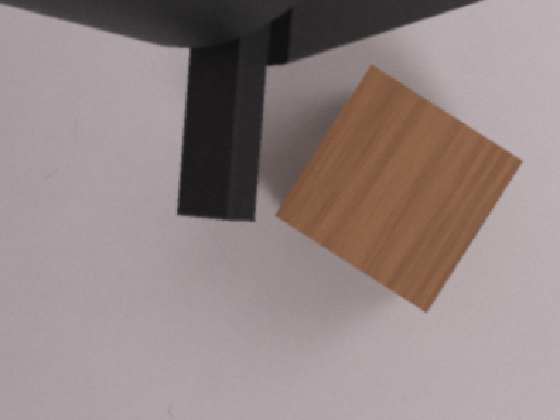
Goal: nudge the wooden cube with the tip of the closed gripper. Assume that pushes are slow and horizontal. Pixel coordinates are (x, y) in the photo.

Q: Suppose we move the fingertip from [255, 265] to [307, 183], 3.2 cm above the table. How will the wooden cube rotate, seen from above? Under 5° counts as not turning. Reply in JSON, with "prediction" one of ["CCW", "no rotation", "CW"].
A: {"prediction": "CW"}
